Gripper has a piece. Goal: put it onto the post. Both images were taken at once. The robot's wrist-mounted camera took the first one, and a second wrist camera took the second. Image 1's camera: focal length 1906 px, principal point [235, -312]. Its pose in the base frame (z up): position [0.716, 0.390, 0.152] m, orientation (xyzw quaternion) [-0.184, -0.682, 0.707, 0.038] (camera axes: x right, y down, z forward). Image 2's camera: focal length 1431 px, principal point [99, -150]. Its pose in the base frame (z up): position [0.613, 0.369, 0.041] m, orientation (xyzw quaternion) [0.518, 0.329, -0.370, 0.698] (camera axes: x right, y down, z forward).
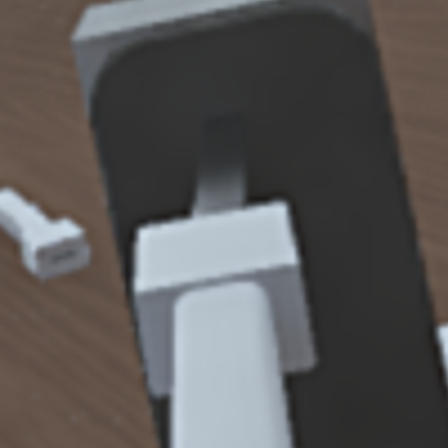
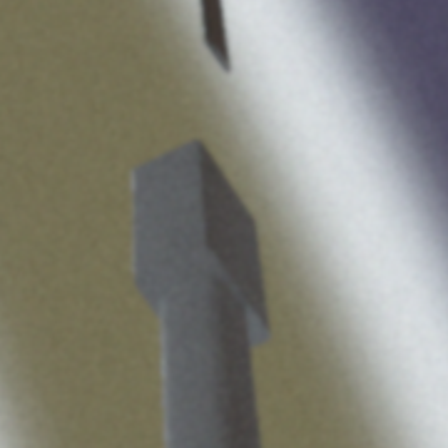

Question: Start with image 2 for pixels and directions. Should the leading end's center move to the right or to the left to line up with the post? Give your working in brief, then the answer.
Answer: Leading end at [194, 195], post at [217, 57]
Gap along the axis ≈ 27.6 mm
Pushed straight on, it lands at [183, 65]
Its miss has a component of 34.2 px to the left
Scale that way ≈ 7.11 px/mm
Offset = 34.2 / 7.11 = 4.8 mm
=> Right
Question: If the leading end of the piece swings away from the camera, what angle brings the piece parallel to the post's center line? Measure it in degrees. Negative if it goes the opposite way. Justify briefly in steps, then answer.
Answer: If it were straight, the piece would be seen about 40° from end-on
It's seen about 38° from end-on
Its back end leans 40 - 38 = 2° nearer to the camera, so its leading end points further from the camera
=> -2
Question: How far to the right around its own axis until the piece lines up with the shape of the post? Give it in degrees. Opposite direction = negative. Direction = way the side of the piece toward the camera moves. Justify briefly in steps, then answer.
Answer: Across its leading end, its midline runs from [160, 211] to [228, 179]
Matched to the post, that would run from [161, 212] to [227, 178]
So it's rolled about 2° to the right
=> -2
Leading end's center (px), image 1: [219, 262]
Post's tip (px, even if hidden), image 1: [219, 232]
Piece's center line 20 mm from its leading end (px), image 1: [224, 329]
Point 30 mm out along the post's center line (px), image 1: [215, 318]
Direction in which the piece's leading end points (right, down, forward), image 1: [-0.03, -0.01, 1.00]
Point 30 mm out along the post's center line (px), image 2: [234, 200]
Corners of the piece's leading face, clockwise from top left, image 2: [130, 168], [199, 135], [257, 222], [189, 253]
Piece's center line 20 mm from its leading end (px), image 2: [203, 310]
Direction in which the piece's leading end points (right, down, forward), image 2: [0.01, -0.42, 0.91]
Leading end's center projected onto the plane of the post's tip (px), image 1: [222, 190]
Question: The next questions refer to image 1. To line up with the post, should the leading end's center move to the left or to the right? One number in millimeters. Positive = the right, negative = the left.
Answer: -0.2
